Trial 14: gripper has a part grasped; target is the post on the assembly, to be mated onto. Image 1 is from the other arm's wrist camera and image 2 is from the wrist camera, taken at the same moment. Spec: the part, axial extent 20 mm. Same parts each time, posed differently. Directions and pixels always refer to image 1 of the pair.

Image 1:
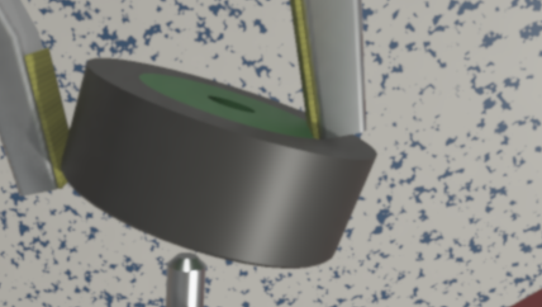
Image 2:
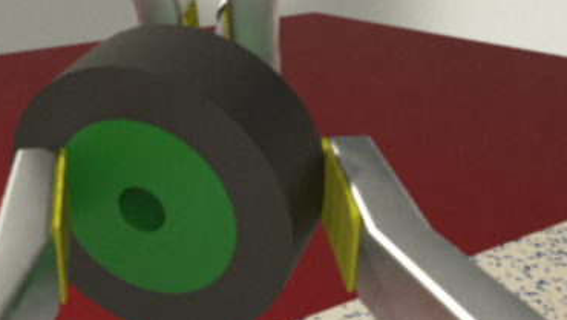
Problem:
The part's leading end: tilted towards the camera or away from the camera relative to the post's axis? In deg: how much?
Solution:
0 degrees
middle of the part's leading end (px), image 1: [197, 204]
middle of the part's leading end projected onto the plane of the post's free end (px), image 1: [194, 256]

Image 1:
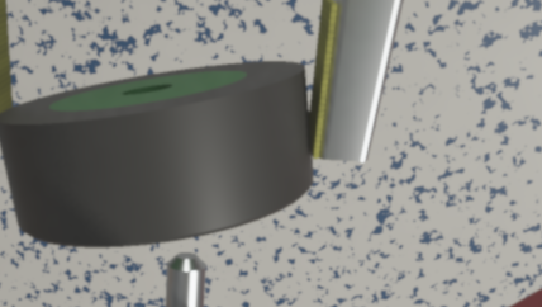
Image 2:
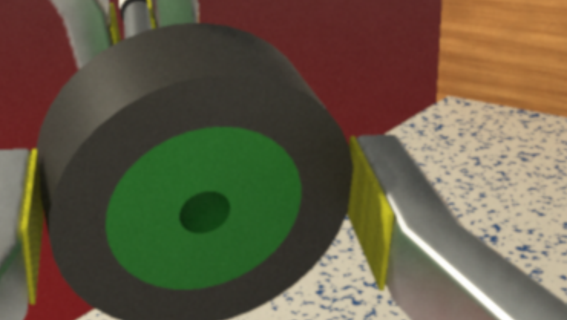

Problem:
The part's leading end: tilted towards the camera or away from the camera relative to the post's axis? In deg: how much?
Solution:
0 degrees
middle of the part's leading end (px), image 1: [163, 198]
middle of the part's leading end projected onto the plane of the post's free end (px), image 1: [160, 263]
